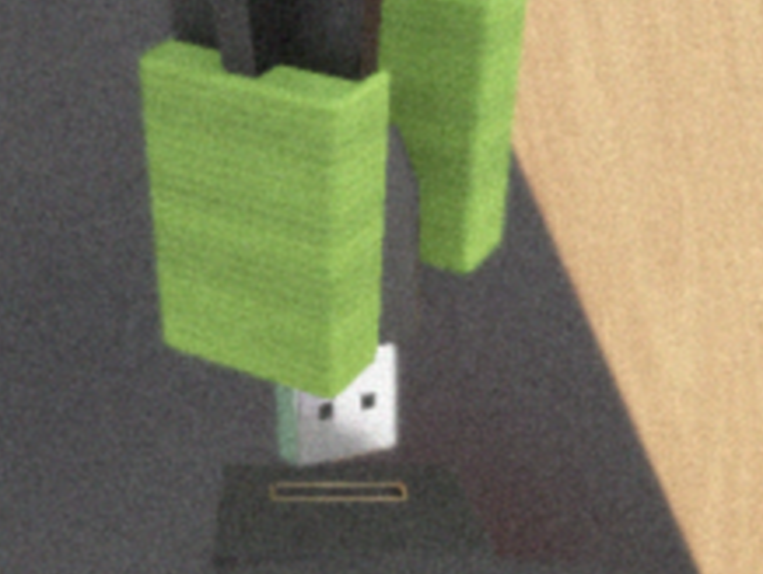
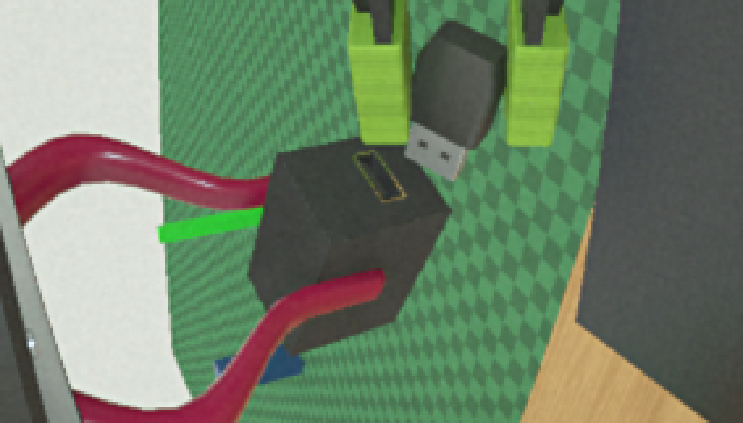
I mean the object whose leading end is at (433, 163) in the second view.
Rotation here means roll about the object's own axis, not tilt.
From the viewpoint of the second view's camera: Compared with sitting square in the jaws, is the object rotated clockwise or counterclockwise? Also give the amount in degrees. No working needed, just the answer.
clockwise, 26°
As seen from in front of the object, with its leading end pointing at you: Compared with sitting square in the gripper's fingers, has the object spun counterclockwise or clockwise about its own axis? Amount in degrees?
counterclockwise, 26°
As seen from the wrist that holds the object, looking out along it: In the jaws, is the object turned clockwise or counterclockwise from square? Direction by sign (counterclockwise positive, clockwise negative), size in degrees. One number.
-26
